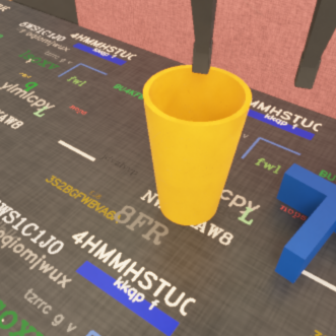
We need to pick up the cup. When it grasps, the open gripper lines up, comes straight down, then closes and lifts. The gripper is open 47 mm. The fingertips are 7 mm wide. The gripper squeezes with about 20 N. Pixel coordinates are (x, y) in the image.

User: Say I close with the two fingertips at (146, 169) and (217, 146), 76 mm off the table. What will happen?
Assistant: A finger hits the cup on the way in.
